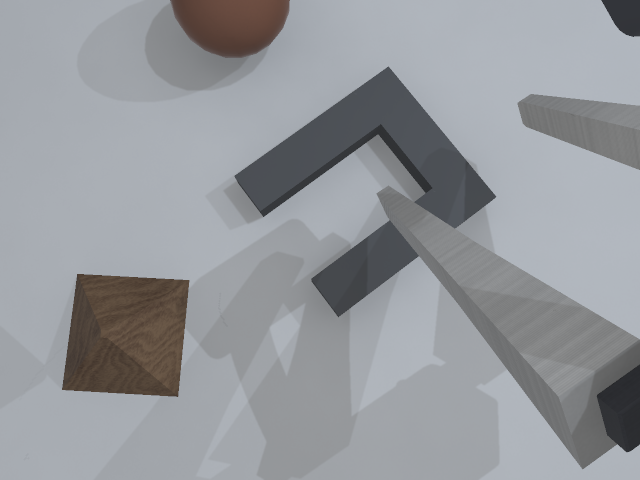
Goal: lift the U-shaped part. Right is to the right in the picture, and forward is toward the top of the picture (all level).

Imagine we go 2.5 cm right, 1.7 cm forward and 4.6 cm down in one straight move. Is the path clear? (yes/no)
no
